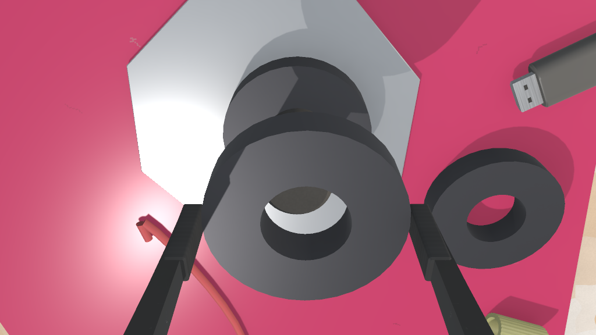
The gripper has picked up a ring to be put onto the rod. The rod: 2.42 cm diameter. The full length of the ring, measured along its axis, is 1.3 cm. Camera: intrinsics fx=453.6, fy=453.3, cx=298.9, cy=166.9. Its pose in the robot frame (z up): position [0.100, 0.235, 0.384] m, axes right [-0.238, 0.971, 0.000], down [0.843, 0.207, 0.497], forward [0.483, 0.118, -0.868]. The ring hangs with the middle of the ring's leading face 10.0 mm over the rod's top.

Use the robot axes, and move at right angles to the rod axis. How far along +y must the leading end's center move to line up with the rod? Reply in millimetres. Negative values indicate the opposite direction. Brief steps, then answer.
Move right ≈ -2.8 mm, along [-0.24, 0.97, 0.00]
Move to the far side ≈ 1.7 mm, along [0.97, 0.24, 0.00]
y: -2.8 × 0.97 + 1.7 × 0.24 = -2.3 mm
=> -2.3
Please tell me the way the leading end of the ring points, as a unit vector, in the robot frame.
[0.00, 0.00, -1.00]
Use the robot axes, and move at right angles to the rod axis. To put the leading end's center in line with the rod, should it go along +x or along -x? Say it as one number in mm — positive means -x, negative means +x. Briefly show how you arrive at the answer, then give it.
Move right ≈ -2.8 mm, along [-0.24, 0.97, 0.00]
Move to the far side ≈ 1.7 mm, along [0.97, 0.24, 0.00]
x: -2.8 × -0.24 + 1.7 × 0.97 = 2.3 mm
=> -2.3
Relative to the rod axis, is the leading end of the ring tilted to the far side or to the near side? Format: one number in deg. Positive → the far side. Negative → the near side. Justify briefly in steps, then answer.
If it were straight, the ring would be seen about 34° from end-on
It's seen about 34° from end-on
Its back end leans 34 - 34 = 0°
=> 0
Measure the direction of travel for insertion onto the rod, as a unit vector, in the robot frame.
[0.00, 0.00, -1.00]
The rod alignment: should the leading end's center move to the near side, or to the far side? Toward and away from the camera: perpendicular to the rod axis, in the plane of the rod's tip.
Far side
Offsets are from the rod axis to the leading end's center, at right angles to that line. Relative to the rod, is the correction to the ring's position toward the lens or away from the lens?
Away from the lens
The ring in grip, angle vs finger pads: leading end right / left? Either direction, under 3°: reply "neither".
neither
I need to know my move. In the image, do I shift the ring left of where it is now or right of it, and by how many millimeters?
Left of it, 2.8 mm
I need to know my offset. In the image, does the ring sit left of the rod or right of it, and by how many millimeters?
Right of it, 2.8 mm
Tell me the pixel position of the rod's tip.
(296, 187)
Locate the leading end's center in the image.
(305, 200)
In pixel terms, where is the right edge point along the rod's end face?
(328, 187)
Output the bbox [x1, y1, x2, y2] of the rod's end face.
[265, 160, 328, 213]
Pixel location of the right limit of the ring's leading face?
(401, 199)
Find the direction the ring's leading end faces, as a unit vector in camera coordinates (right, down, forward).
[0.00, -0.50, 0.87]
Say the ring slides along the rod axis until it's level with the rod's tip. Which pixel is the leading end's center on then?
(305, 183)
